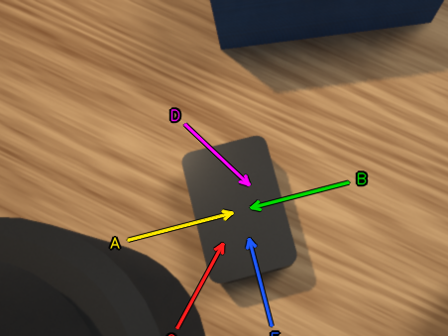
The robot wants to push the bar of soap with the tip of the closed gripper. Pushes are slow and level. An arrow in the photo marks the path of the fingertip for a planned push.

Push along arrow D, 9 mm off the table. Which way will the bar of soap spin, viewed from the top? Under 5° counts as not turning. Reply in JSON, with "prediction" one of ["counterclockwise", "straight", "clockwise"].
{"prediction": "clockwise"}
